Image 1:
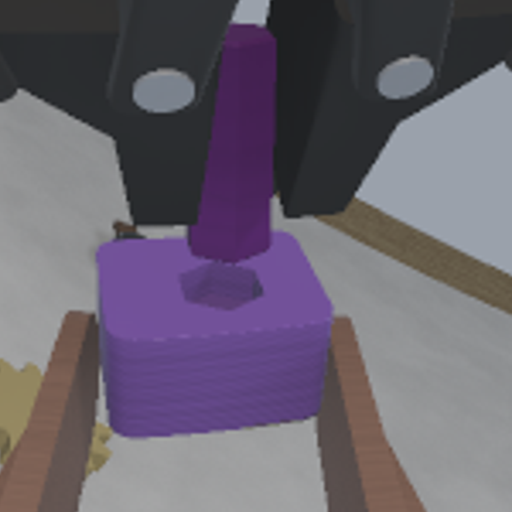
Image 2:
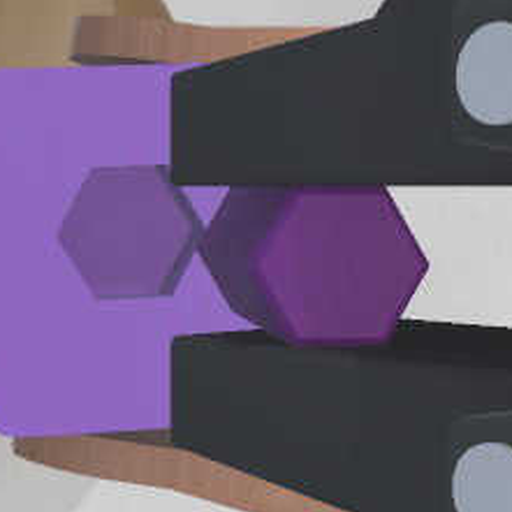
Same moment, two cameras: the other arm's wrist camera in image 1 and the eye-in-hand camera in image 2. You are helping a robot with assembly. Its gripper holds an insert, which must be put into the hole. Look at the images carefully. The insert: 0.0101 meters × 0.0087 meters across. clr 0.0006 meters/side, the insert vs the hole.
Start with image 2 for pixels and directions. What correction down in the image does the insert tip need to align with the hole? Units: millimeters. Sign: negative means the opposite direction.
-1
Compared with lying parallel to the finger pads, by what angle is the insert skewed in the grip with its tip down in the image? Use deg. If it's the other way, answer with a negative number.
0
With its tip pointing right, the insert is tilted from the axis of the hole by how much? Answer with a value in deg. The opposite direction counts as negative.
5
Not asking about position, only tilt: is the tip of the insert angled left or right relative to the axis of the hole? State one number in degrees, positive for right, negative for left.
5
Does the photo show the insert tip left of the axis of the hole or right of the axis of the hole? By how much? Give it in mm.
8 mm right
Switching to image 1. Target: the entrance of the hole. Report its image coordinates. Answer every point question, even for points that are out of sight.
(220, 285)
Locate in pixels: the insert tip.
(227, 245)
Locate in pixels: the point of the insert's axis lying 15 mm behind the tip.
(229, 124)
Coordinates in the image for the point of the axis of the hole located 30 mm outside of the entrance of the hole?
(229, 71)
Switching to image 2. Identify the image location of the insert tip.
(267, 247)
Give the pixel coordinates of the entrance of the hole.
(131, 232)
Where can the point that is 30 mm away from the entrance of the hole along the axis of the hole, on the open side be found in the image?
(216, 244)
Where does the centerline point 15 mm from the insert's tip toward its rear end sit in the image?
(306, 257)
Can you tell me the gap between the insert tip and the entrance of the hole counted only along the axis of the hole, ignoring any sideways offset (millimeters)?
11
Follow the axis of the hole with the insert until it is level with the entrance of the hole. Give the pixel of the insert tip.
(231, 243)
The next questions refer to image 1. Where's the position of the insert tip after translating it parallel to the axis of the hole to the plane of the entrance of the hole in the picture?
(223, 321)
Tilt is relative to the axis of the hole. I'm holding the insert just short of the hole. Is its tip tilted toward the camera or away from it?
Toward the camera.
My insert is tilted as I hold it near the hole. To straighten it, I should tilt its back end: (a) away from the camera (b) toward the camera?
b
